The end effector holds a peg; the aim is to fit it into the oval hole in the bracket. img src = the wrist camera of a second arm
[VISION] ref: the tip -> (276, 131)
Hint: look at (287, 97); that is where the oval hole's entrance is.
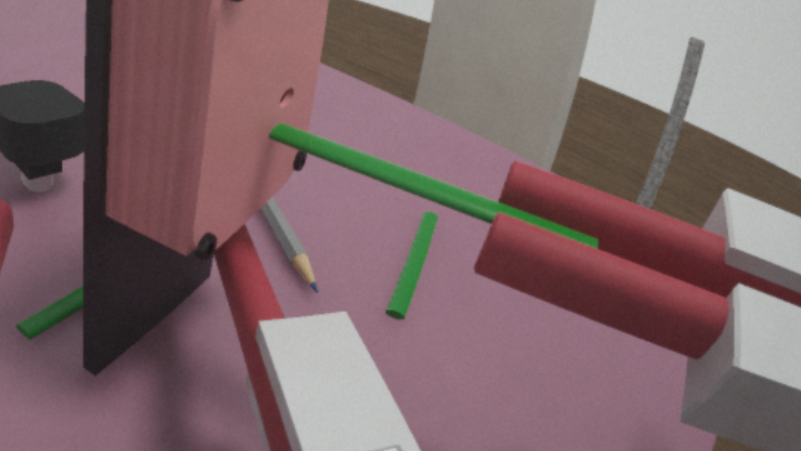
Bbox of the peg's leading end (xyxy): [268, 123, 284, 139]
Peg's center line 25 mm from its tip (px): (366, 164)
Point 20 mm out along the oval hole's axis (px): (359, 118)
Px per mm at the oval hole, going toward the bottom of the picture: 3.9
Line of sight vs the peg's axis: 66°
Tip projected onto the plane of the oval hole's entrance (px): (272, 129)
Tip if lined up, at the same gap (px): (291, 98)

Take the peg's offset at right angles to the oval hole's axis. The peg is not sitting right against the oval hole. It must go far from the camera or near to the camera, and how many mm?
Far from the camera, by 3 mm.

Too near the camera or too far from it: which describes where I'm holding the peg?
Too near the camera.

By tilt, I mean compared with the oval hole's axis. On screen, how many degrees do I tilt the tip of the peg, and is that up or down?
2°, down

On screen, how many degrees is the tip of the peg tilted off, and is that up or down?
2°, up

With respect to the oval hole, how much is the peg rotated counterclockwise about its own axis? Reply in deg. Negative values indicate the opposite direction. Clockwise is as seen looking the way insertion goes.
-1

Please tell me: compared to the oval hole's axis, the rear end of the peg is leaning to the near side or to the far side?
Near side

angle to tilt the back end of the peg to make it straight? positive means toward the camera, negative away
-5°

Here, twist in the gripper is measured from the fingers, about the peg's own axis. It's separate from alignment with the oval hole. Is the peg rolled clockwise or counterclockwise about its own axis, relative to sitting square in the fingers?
Clockwise

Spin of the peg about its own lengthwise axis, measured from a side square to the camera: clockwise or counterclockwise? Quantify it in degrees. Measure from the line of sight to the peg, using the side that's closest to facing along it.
26° counterclockwise
